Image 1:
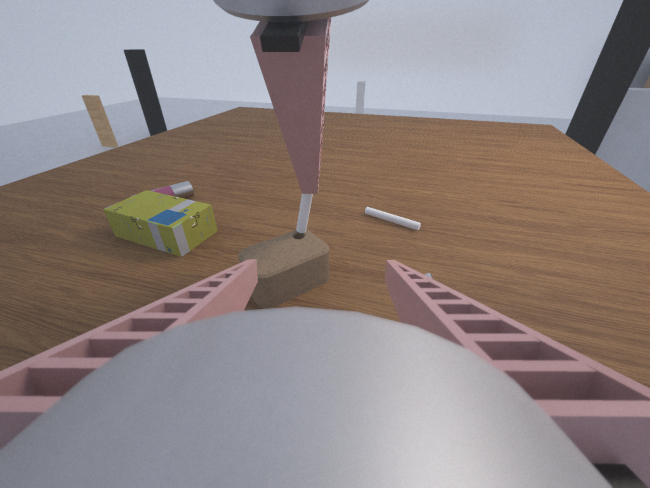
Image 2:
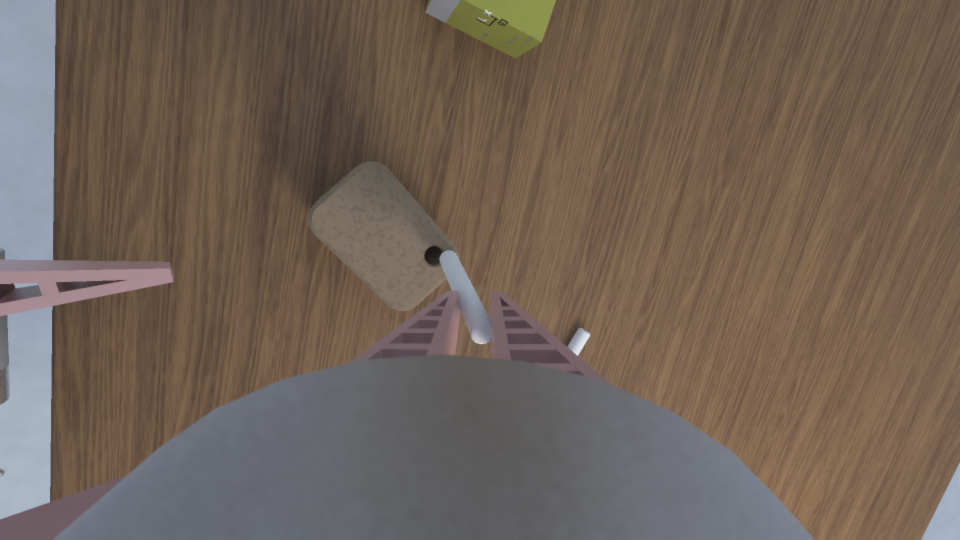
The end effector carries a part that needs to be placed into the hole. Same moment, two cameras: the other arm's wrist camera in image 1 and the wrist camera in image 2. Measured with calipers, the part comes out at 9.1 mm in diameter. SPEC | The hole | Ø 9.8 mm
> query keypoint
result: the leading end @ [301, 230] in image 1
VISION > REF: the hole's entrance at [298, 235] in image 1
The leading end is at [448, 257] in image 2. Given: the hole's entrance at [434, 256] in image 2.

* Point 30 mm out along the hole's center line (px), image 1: [296, 205]
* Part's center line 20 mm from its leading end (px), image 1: [304, 212]
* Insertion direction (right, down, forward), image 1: [0.00, 0.83, 0.56]
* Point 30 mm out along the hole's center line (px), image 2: [447, 270]
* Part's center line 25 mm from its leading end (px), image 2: [458, 280]
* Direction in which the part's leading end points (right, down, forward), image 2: [-0.26, -0.43, 0.87]
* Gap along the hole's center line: 1 mm
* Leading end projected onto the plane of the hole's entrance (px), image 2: [447, 257]
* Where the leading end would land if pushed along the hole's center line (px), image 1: [301, 231]
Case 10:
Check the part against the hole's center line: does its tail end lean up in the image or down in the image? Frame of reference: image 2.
Down
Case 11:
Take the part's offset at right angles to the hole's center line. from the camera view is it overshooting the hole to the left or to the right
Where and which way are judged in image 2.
to the right
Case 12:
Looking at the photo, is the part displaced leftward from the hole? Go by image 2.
No
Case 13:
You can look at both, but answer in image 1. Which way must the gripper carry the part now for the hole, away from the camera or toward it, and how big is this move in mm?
Toward the camera, 7 mm.
